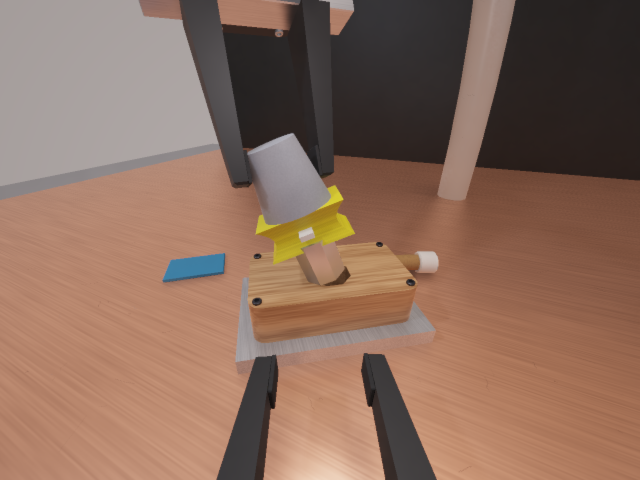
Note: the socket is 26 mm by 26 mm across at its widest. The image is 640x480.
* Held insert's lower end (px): (325, 271)
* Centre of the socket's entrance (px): (329, 273)
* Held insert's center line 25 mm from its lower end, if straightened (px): (326, 237)
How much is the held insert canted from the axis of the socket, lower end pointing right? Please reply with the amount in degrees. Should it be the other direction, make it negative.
20
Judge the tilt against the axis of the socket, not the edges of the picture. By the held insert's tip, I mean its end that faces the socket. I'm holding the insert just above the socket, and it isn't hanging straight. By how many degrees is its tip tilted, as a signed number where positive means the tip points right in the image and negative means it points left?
20°
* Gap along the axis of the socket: 0.44 cm
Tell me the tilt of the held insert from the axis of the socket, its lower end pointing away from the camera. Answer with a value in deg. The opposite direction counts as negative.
4
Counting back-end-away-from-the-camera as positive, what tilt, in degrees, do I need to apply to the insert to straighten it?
4 degrees
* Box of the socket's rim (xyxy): [310, 261, 350, 285]
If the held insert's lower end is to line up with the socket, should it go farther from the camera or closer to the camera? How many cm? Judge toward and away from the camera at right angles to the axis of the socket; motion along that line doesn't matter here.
0.43 cm farther
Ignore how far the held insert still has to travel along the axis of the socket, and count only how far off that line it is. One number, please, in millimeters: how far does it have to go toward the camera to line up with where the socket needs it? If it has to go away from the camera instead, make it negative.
-4.3 mm
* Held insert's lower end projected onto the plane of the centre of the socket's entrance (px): (325, 276)
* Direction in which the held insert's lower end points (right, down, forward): [0.36, 0.79, 0.49]
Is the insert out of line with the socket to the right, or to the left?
left
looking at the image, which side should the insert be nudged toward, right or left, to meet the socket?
right
